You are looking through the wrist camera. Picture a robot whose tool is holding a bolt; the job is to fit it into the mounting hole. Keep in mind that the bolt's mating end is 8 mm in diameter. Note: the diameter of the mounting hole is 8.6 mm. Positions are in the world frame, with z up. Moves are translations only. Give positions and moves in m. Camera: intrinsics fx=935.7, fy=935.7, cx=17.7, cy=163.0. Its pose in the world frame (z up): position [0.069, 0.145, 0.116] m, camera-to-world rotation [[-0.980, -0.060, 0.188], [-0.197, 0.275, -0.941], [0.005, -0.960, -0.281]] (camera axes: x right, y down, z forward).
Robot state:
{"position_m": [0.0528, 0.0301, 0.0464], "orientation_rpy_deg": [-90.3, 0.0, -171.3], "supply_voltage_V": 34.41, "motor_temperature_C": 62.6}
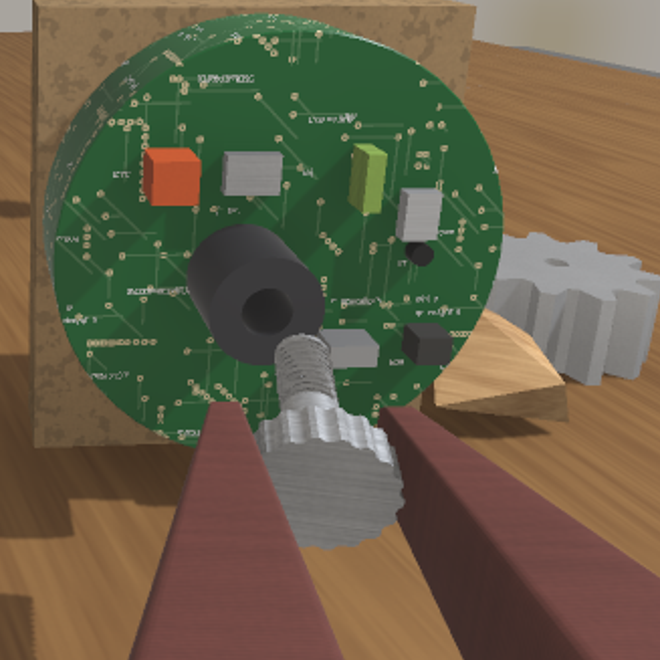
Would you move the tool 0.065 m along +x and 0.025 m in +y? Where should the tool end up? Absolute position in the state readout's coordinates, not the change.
[0.1178, 0.0551, 0.0464]
